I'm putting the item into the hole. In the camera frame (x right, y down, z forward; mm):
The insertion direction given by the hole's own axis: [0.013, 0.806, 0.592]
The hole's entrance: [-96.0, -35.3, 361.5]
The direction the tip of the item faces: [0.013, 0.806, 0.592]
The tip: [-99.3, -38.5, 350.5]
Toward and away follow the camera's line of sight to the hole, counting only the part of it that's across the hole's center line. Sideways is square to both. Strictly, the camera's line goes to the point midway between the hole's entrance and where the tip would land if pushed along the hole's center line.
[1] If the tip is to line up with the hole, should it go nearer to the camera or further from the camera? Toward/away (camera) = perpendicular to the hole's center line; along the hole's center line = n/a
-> further

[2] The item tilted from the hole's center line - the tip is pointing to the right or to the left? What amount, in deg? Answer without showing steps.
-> 0°

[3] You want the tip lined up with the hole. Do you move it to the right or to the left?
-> right
